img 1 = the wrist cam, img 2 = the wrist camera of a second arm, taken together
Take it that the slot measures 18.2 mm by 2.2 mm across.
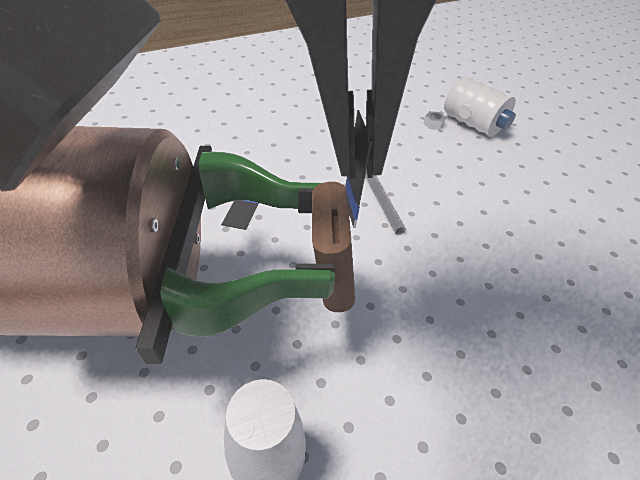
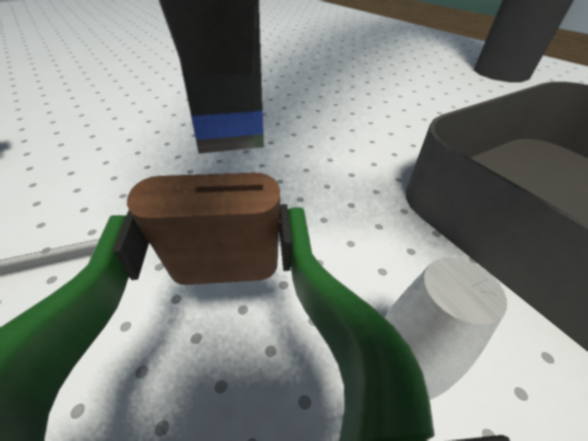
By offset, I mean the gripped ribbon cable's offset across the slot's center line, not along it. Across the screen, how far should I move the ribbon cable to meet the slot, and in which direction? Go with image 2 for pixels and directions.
2.1 mm to the left
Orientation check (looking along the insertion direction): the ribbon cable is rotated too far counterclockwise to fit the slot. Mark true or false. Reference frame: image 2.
True
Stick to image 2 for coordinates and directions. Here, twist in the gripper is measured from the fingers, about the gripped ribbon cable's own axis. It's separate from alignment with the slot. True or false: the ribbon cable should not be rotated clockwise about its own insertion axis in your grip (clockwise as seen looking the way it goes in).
False
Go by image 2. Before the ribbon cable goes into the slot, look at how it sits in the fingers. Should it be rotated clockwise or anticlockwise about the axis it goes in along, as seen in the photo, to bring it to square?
It should be rotated clockwise.
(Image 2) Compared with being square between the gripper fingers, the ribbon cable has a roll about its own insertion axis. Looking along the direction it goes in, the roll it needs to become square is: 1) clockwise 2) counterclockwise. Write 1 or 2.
1
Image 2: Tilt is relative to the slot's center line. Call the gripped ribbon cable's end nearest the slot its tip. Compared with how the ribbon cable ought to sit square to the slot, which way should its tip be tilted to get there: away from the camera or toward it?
Away from the camera
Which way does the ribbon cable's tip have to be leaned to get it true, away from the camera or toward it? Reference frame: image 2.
Away
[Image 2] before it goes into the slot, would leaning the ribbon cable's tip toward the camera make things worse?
yes
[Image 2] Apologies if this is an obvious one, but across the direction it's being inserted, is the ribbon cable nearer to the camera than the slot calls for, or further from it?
further
